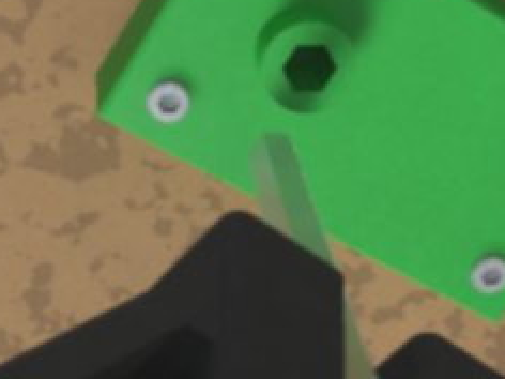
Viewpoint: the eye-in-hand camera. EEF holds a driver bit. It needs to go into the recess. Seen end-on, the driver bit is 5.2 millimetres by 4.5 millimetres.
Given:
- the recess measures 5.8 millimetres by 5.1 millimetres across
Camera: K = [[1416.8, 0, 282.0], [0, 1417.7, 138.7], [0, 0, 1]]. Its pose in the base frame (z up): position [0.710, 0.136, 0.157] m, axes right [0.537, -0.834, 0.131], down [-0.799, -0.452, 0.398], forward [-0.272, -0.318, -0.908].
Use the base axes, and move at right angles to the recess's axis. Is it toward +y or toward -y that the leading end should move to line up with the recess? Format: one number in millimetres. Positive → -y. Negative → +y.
-0.3

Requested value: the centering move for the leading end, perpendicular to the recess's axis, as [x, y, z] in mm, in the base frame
[8.6, 0.3, 0.0]

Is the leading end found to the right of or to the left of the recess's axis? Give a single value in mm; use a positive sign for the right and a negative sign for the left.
-6.5

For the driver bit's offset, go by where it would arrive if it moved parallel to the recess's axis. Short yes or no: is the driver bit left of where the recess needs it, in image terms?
Yes

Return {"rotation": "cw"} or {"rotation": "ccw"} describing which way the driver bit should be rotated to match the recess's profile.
{"rotation": "ccw"}

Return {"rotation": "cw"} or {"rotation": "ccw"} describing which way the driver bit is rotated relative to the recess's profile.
{"rotation": "cw"}

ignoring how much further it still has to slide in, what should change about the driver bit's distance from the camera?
make it closer

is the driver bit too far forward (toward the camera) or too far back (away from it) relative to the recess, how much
too far back, 5.6 mm

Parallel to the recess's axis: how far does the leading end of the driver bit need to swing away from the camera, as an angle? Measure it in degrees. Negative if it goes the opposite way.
-9

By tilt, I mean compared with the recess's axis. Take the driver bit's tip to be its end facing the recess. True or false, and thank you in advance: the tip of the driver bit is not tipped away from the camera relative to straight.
False

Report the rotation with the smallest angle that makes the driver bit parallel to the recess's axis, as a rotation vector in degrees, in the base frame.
[7, -6, 0]

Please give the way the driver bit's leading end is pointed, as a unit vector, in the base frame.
[-0.10, -0.11, -0.99]

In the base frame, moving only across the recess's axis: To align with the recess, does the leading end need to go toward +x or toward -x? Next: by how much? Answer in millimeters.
+x, 8.6 mm

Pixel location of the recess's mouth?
(309, 68)

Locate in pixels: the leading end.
(272, 153)

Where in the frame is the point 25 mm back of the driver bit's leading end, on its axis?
(296, 234)

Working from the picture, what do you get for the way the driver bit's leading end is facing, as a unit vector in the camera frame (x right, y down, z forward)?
[-0.09, -0.26, 0.96]

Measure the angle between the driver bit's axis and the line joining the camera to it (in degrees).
16°

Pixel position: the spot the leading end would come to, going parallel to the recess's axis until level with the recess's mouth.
(267, 137)

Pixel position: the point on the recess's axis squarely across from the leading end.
(316, 83)

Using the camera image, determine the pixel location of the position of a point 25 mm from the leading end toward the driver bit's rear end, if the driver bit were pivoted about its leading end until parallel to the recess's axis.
(308, 273)
